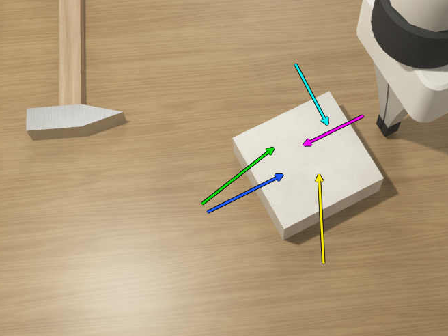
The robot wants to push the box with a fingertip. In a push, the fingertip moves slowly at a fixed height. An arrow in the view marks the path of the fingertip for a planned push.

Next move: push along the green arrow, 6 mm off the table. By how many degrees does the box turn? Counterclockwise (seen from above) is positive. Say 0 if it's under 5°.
-21
